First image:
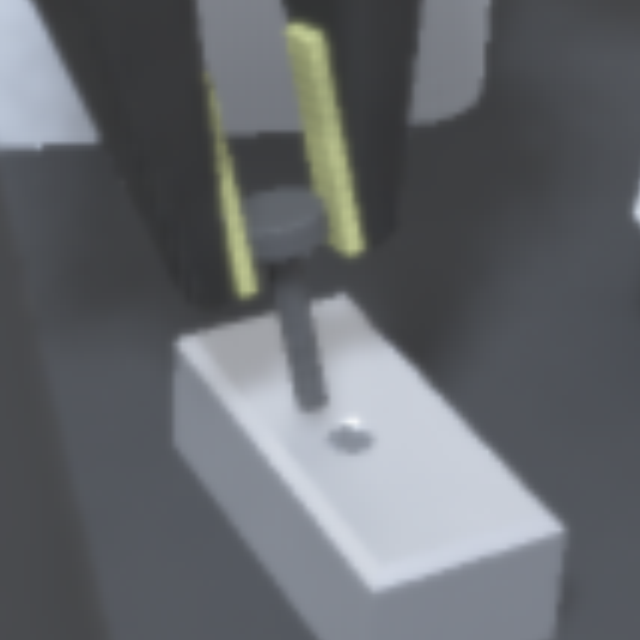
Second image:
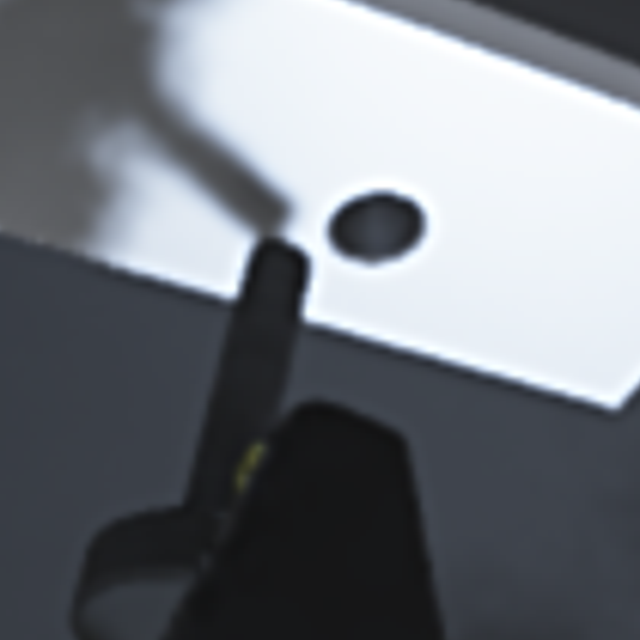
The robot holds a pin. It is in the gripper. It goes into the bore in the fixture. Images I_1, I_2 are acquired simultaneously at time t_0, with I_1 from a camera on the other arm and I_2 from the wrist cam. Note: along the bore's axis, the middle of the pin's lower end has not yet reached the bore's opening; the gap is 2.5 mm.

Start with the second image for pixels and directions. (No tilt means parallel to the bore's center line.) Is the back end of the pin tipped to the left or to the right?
left
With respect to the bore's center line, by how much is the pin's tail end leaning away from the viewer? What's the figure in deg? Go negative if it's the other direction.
-1
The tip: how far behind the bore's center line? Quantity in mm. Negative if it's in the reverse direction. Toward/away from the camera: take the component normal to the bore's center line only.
-0.7
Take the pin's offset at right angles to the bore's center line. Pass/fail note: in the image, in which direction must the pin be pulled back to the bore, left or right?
Right
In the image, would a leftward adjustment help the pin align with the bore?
No
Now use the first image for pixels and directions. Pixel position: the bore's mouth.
(350, 437)
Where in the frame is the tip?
(312, 403)
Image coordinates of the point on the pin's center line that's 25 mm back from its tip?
(277, 227)
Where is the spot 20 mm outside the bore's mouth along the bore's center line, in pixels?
(357, 306)
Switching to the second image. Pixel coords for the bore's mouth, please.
(377, 228)
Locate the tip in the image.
(280, 262)
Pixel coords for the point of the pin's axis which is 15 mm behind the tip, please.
(232, 458)
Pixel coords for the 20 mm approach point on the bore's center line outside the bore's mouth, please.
(415, 487)
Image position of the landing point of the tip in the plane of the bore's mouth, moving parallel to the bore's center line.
(277, 233)
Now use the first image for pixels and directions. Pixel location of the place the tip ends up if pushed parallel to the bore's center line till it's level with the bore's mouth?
(311, 419)
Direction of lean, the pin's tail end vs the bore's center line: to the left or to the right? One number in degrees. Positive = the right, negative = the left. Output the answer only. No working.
-12
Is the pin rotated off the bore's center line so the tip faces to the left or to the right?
Right
